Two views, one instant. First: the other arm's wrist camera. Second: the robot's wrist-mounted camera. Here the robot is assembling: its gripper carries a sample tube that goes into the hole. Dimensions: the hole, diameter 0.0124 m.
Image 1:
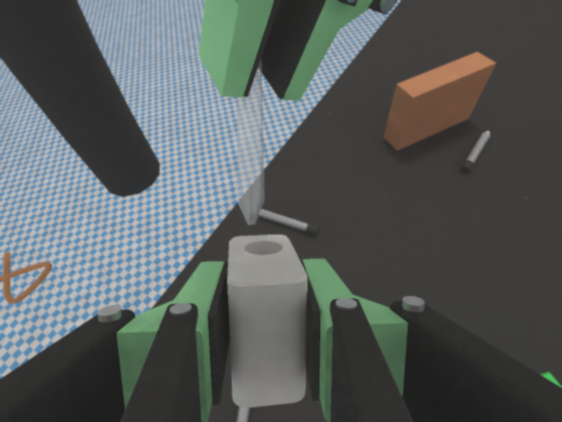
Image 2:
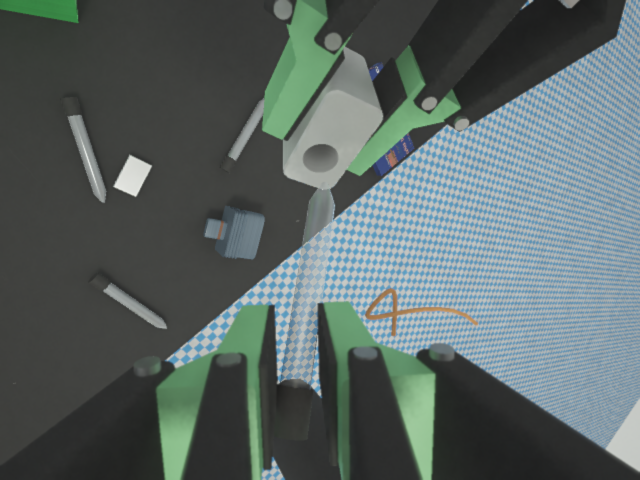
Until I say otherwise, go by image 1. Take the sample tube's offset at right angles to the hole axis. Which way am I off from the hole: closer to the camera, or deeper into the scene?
Deeper into the scene.
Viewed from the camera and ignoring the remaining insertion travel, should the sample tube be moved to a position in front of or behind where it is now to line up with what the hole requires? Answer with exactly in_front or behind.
in_front
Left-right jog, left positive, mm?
-3.8 mm
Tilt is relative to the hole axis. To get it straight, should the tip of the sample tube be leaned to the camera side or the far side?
Lean it 22° to the far side.
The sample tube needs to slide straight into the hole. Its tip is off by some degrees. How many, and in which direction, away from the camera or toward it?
22 degrees, toward the camera.
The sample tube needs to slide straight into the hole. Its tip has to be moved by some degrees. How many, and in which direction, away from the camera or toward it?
22 degrees, away from the camera.
